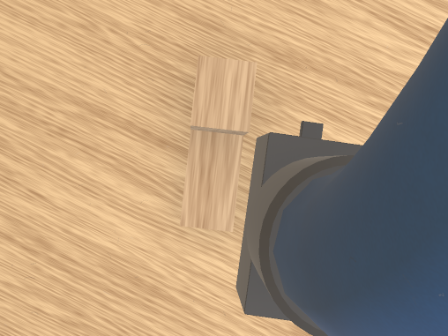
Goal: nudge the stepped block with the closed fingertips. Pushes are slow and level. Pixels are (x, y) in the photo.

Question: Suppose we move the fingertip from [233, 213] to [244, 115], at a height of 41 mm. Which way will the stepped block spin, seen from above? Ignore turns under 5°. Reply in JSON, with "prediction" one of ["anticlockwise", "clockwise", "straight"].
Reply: {"prediction": "anticlockwise"}
